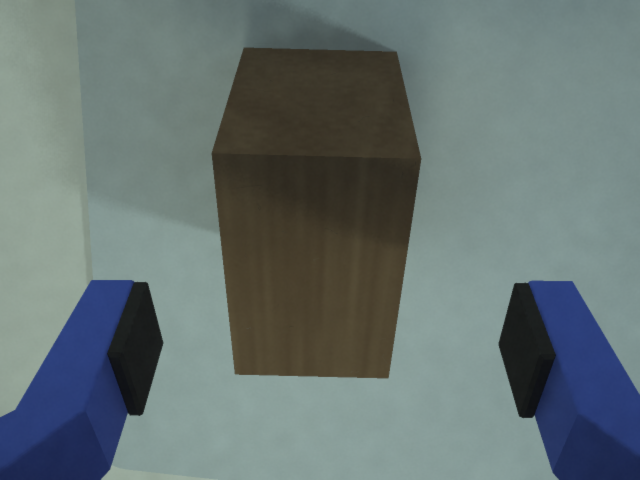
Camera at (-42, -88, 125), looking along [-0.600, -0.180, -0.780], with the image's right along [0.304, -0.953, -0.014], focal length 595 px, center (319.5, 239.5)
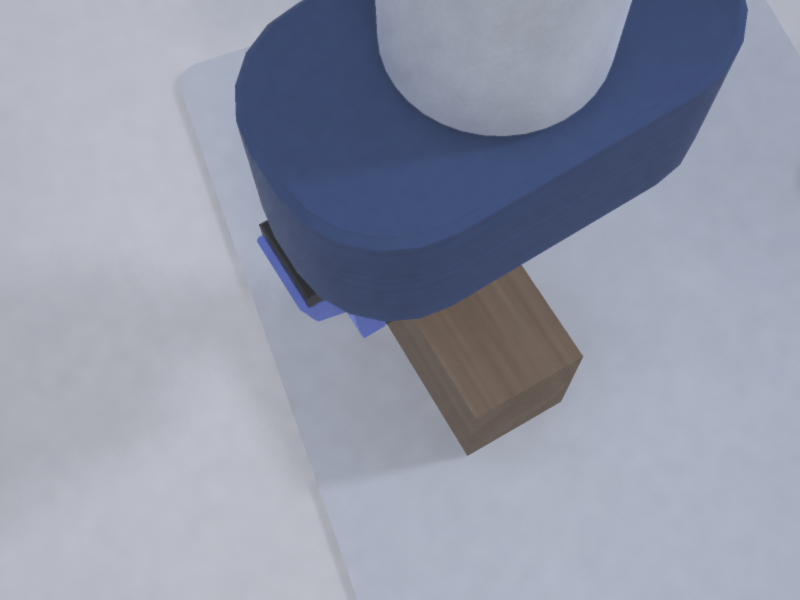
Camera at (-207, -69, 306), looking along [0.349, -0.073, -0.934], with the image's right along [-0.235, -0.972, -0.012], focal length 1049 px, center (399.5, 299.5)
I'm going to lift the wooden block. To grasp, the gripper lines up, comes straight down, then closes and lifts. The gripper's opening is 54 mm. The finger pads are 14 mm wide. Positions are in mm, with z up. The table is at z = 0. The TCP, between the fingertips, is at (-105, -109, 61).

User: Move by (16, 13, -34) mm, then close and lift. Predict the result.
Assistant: It's held firmly, and lifts cleanly.

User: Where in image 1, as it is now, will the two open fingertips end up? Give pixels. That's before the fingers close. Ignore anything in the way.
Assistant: (140, 101) and (440, 100)

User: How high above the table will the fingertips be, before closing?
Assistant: 26 mm

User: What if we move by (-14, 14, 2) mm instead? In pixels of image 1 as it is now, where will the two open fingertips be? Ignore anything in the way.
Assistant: (53, 359) and (386, 361)

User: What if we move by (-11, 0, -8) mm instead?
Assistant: (158, 323) and (462, 324)
